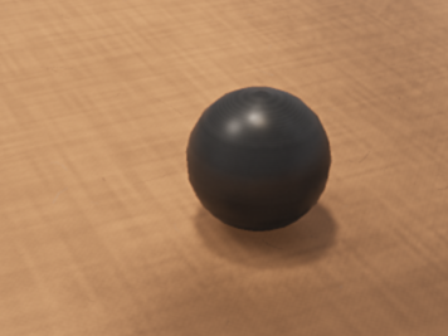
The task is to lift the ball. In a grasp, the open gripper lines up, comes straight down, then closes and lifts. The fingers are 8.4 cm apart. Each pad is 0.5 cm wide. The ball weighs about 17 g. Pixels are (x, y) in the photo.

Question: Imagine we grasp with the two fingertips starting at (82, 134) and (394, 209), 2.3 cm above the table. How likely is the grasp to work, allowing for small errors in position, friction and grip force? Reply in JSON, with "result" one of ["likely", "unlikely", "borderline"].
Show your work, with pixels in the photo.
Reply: Way in: clear.
The fingers overlap it by 1.0 cm from their tips.
They meet a corner or a slope.
That's too steep for friction to hold.
Answer: {"result": "unlikely"}
